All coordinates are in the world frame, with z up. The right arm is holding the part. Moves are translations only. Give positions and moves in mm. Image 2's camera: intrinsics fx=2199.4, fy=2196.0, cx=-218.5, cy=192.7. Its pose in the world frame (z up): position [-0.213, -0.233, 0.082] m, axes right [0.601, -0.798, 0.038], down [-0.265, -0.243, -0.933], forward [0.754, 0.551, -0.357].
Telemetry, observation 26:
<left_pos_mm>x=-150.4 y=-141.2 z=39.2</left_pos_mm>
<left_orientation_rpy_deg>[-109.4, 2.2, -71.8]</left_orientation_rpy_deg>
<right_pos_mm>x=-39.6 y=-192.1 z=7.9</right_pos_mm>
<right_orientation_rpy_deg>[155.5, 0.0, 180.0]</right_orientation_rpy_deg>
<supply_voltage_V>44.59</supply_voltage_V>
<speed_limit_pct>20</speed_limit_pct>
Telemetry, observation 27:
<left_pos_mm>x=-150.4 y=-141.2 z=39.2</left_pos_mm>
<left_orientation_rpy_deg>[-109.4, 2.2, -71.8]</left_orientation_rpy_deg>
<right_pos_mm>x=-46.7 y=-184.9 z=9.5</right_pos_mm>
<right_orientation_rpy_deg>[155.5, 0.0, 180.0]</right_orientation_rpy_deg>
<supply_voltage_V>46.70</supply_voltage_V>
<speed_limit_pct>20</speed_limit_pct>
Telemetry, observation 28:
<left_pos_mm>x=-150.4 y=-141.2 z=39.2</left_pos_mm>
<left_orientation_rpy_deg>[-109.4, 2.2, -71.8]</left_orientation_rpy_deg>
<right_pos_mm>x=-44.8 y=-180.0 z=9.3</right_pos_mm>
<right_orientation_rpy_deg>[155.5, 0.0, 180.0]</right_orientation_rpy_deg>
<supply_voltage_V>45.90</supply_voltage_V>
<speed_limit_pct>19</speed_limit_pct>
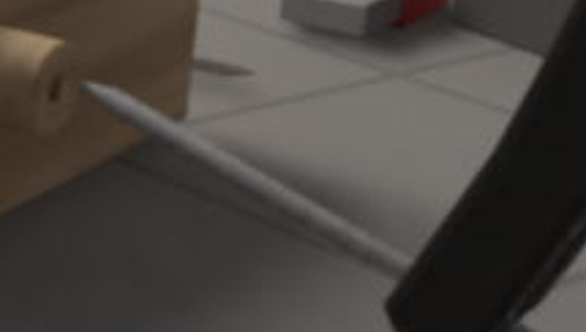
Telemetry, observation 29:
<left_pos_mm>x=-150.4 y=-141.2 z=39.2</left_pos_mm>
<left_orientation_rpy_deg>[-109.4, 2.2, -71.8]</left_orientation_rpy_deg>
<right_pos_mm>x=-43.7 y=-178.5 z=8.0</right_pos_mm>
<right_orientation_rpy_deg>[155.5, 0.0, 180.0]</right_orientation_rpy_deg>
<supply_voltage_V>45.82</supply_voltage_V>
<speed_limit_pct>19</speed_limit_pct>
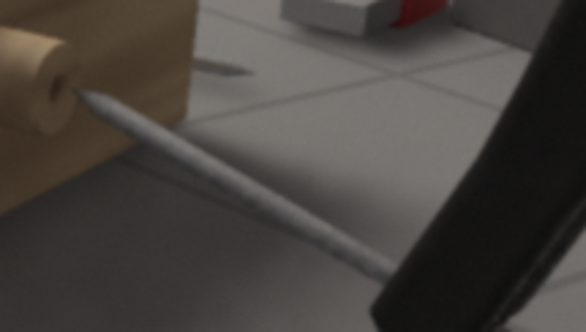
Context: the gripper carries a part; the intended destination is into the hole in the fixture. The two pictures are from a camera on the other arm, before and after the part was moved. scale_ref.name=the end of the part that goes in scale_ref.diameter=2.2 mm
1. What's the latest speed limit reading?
19%
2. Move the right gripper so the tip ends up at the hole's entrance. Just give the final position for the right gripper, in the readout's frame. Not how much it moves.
x=-45.4 y=-178.1 z=8.1
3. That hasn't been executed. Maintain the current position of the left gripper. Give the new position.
x=-150.4 y=-141.2 z=39.2
